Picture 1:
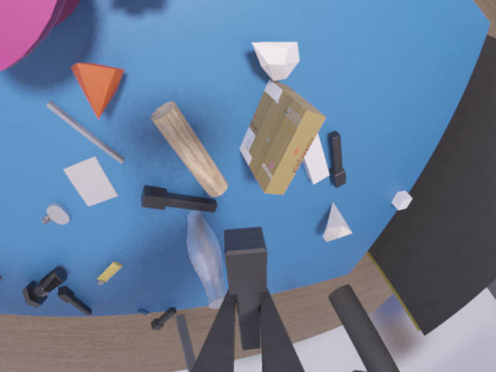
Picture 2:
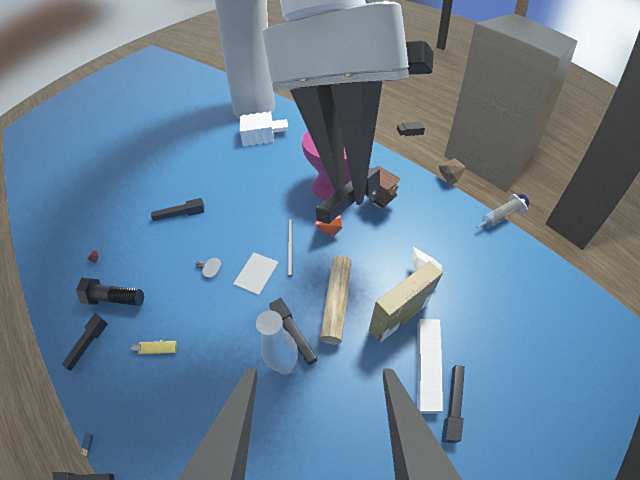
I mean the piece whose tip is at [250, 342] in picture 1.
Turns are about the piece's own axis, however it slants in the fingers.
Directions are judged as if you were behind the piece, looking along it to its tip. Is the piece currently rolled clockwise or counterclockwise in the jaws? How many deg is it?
5° counterclockwise
